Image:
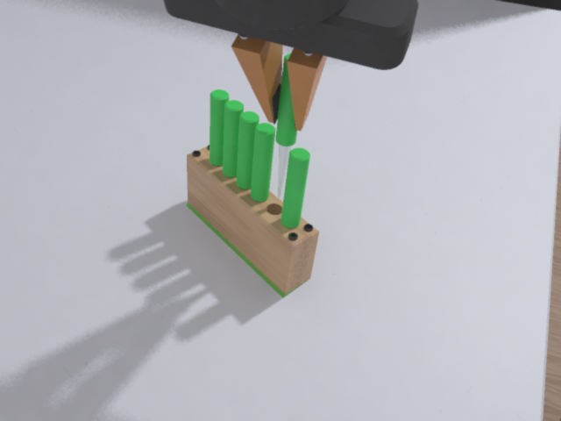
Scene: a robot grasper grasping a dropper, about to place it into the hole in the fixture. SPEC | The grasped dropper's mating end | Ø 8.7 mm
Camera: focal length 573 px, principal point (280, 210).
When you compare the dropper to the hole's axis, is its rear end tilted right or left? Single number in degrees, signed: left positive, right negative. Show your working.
Tip at (279, 196)
50 mm back along its center line: (286, 137)
If it were straight, that would be at (286, 137)
The difference has a component of 0.0 px right
At about 1.57 px/mm, that's 0.0 / 1.57 = 0.0 mm
Its rear end leans asin(0.0 / 50) = 0° that way
Answer: 0

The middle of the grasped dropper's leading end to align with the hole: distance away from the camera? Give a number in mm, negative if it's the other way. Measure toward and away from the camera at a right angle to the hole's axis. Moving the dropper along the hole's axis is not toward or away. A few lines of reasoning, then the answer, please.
Tip at (279, 196), hole at (274, 209)
Gap along the axis ≈ 7.6 mm
Pushed straight in, it lands at (278, 204)
Its miss has a component of 4.7 px away from the camera
Scale that way ≈ 0.95 px/mm
Offset = 4.7 / 0.95 = 4.9 mm
Answer: -4.9

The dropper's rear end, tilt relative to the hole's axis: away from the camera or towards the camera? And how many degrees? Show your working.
If it were straight, the dropper would be seen about 49° from end-on
It's seen about 49° from end-on
Its rear end leans 49 - 49 = 0°
Answer: 0°
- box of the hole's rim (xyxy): [266, 203, 283, 215]
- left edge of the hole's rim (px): (266, 208)
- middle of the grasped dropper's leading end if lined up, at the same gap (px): (275, 201)
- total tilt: 0°
